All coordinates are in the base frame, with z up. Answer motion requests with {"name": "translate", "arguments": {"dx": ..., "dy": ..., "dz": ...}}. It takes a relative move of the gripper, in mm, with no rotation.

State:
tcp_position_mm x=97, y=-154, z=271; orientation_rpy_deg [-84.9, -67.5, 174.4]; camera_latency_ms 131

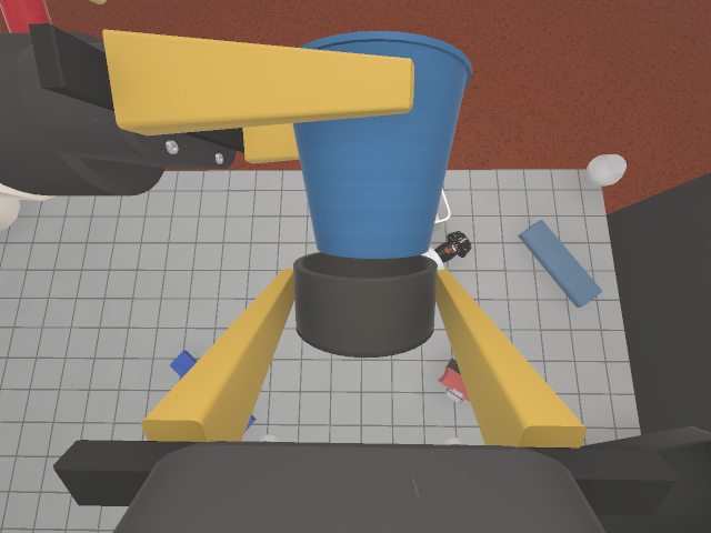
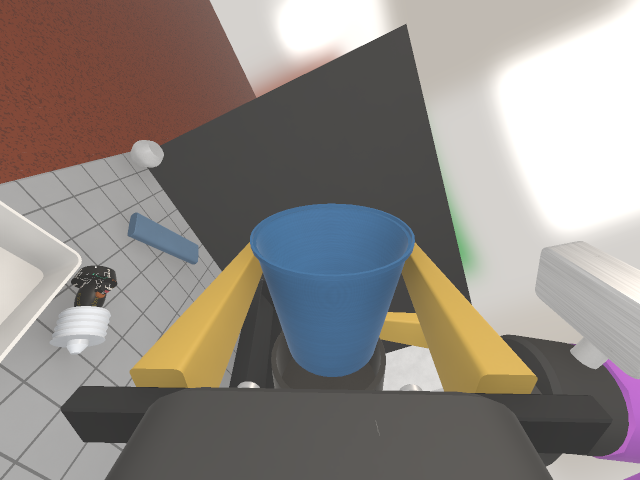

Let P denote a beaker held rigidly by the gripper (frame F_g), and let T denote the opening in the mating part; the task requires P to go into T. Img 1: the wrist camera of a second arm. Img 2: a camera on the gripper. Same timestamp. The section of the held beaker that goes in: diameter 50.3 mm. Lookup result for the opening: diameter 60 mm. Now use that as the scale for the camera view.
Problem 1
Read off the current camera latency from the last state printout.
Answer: 131 ms
